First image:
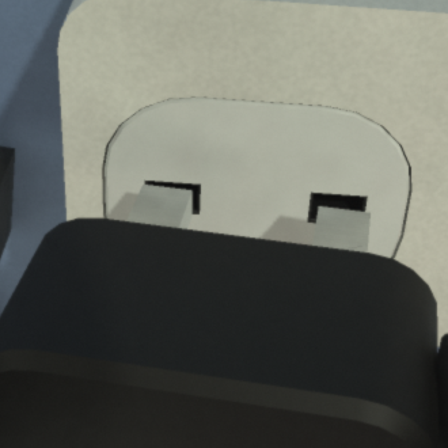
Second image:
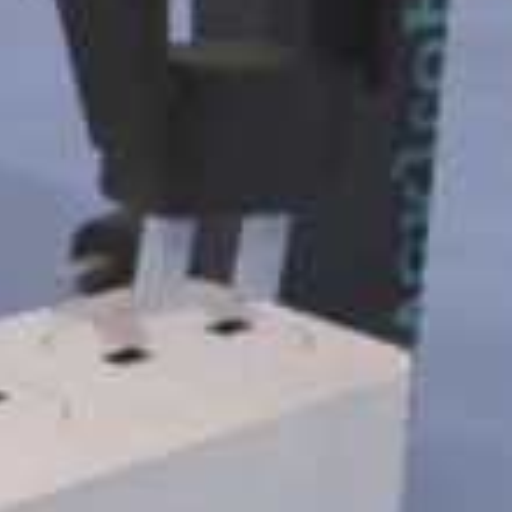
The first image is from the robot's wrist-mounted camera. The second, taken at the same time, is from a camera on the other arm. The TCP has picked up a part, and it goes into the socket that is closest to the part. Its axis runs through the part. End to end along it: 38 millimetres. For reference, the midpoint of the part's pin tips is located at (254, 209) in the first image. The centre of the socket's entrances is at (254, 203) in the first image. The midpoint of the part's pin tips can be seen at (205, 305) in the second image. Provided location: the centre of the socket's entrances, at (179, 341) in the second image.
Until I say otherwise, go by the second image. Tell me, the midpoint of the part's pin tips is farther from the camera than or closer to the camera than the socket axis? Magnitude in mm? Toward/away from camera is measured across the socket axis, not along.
3.5 mm closer

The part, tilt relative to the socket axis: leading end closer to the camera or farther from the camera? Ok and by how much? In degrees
3.3° closer

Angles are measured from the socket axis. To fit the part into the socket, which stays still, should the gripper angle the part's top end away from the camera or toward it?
Angle the top end 3.3 degrees toward the camera.

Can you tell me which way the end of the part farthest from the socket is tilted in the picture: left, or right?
Right

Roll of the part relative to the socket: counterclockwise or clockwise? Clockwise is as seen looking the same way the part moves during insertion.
Counterclockwise

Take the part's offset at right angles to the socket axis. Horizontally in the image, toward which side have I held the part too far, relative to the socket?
The right.

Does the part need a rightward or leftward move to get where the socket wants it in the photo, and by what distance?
Leftward, 3.7 mm

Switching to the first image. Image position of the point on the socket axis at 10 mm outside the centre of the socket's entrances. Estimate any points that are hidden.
(251, 254)

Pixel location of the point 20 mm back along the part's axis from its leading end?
(226, 320)

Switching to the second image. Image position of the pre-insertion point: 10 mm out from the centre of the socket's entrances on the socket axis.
(182, 279)

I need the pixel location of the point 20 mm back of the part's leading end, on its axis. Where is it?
(227, 176)

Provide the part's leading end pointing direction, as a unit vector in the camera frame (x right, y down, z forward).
[-0.17, 0.94, 0.30]

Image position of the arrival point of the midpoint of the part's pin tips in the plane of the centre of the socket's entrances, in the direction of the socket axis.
(202, 350)

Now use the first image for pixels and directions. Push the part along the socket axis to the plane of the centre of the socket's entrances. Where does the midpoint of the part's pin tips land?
(256, 173)
